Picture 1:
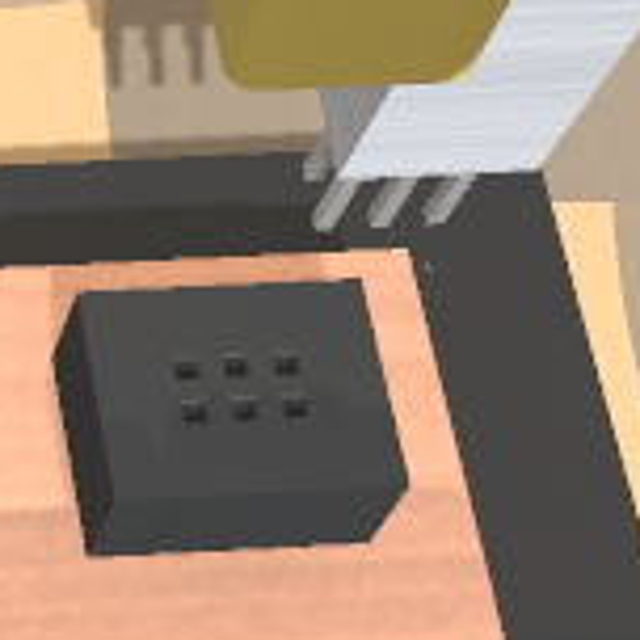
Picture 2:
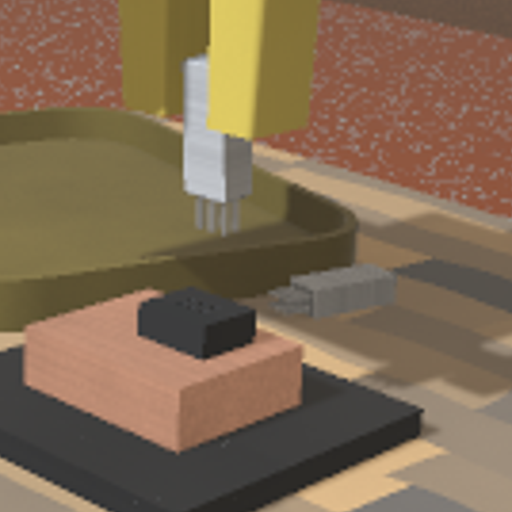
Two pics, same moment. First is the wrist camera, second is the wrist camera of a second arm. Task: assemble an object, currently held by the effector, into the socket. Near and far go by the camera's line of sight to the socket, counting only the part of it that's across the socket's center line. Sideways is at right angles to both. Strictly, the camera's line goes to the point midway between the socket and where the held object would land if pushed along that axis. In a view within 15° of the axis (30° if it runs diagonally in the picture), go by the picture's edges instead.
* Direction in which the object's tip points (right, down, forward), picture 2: [0.04, 0.86, 0.51]
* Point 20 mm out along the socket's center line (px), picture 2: (201, 186)
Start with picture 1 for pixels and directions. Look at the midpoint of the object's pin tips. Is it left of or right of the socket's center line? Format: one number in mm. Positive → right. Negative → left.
1.1
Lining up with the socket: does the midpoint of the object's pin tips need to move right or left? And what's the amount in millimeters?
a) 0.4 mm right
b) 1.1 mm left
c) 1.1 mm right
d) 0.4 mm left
b
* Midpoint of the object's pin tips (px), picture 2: (218, 229)
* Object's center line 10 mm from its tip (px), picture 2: (217, 169)
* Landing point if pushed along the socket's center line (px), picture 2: (214, 307)
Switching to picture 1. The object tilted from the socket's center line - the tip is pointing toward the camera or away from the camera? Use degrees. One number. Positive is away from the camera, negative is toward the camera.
3
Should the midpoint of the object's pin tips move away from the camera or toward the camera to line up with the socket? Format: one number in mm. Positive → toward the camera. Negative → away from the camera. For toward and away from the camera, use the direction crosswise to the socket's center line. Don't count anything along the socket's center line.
2.6
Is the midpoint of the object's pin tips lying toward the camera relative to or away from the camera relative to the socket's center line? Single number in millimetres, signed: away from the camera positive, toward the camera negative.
2.6
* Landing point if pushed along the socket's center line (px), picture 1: (282, 357)
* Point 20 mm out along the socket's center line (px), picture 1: (379, 128)
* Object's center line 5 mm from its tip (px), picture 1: (413, 129)
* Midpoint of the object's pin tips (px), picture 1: (372, 195)
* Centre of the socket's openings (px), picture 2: (197, 305)
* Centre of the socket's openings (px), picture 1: (240, 386)
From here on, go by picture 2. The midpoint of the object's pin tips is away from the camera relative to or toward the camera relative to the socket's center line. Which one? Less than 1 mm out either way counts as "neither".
neither
